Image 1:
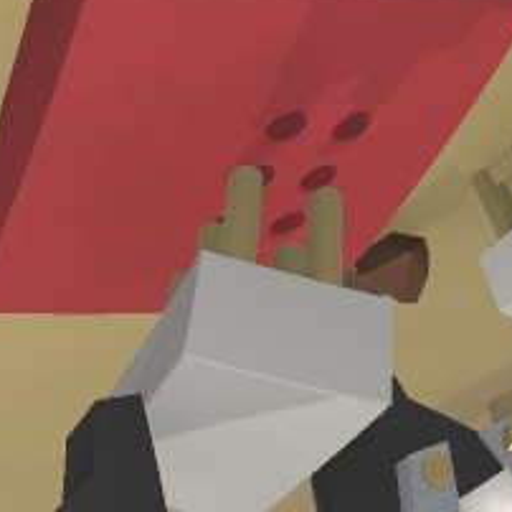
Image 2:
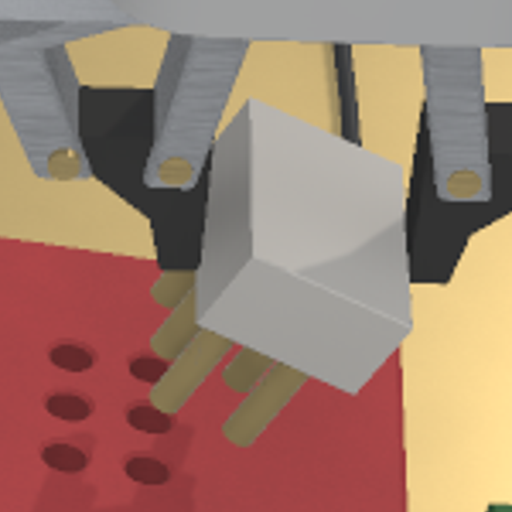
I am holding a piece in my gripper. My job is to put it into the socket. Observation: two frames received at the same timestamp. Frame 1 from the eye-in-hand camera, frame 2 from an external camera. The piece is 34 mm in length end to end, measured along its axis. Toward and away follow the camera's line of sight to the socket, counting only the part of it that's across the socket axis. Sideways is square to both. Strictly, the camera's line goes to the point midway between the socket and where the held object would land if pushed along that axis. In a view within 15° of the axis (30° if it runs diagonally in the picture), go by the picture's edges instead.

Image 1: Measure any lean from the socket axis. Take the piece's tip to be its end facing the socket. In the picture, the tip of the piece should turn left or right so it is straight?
left

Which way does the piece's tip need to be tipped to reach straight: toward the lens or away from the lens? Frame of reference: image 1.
Toward the lens, by 13°.

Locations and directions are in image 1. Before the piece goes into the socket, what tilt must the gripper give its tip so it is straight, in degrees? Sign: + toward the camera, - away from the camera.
+13°

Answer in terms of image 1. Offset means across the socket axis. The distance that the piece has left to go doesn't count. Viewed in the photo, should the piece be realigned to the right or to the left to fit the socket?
Right

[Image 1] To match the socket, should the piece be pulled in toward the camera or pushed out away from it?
Pushed out

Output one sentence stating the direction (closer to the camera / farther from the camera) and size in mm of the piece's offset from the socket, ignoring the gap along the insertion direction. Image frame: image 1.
The piece is 7.6 mm closer to the camera.

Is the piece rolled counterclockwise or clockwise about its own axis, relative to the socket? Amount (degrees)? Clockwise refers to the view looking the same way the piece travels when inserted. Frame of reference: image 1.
Counterclockwise, 1°

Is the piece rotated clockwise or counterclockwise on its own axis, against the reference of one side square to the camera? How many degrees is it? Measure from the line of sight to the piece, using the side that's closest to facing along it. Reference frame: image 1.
Clockwise, 19°

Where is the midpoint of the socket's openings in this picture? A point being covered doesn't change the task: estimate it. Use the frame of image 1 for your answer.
(289, 181)

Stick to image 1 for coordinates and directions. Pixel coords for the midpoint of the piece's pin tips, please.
(252, 243)

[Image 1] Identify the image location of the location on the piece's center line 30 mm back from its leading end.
(226, 429)

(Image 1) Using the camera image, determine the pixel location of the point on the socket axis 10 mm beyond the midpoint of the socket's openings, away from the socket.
(306, 234)

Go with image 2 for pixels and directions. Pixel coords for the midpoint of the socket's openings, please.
(109, 410)

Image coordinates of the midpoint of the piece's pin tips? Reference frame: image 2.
(200, 364)

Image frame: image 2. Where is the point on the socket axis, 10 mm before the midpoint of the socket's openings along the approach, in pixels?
(121, 358)

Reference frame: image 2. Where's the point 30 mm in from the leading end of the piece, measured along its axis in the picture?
(315, 226)

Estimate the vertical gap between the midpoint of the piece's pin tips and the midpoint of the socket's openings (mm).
12.3 mm

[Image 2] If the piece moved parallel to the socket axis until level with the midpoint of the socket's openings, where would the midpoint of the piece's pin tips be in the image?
(183, 428)

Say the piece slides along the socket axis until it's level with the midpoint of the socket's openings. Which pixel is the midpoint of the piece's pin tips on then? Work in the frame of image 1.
(233, 175)

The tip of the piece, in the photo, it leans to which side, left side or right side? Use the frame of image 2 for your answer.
left

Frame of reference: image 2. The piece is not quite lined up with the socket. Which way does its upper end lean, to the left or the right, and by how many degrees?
To the right, 21°
